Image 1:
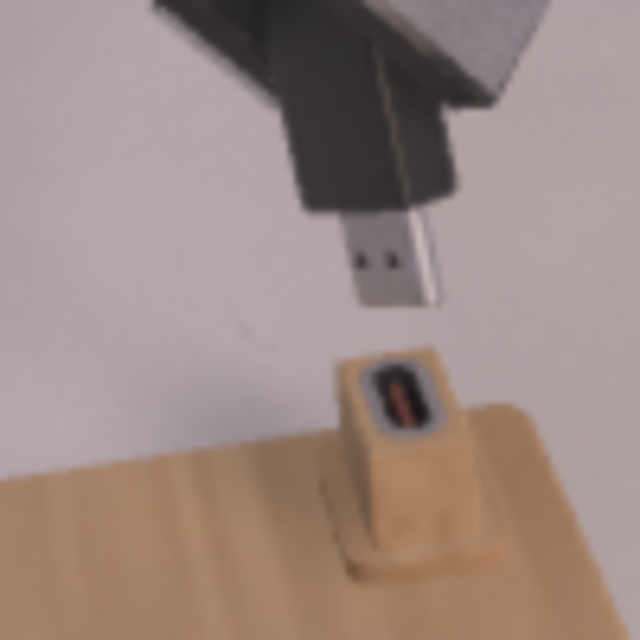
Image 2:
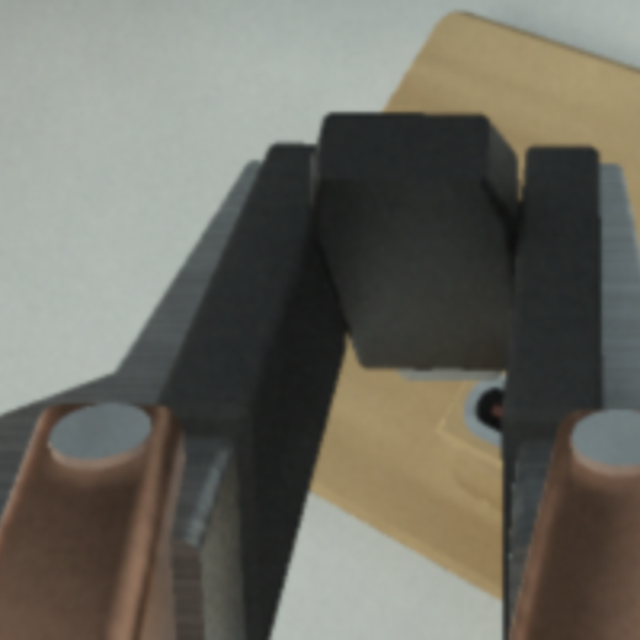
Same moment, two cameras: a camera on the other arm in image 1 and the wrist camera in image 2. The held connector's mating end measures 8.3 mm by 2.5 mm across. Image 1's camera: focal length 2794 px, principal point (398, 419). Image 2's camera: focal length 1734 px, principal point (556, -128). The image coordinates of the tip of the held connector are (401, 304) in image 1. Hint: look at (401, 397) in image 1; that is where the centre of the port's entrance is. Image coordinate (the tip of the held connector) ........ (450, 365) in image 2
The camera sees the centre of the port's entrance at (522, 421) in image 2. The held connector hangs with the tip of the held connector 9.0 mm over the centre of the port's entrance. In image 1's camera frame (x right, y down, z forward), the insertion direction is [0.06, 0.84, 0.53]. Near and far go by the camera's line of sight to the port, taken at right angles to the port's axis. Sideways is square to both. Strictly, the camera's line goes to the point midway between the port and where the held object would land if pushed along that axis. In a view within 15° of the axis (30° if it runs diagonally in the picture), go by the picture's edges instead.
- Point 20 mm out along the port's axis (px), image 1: (384, 143)
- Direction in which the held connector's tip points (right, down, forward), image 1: [0.21, 0.96, 0.21]
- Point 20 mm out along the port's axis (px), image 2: (415, 319)
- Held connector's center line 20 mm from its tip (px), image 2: (431, 274)
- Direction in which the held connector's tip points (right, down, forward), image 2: [0.01, 0.54, 0.84]
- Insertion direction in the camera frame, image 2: [0.36, 0.59, 0.72]
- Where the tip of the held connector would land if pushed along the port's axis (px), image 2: (496, 408)
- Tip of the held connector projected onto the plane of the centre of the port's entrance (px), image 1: (409, 416)
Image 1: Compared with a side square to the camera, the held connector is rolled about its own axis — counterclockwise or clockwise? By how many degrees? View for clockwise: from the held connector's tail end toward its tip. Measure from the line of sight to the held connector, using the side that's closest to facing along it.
35.4° counterclockwise
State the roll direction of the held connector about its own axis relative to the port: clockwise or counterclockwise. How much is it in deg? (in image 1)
29.2° counterclockwise
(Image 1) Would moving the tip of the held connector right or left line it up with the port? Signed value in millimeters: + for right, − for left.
-0.4
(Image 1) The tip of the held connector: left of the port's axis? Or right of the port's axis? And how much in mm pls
0.4 mm right
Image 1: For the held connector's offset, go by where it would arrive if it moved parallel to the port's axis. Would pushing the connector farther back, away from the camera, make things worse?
No
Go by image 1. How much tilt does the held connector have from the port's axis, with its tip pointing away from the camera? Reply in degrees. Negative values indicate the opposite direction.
-19.9
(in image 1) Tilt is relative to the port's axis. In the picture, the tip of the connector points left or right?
right
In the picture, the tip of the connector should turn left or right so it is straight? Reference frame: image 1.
left
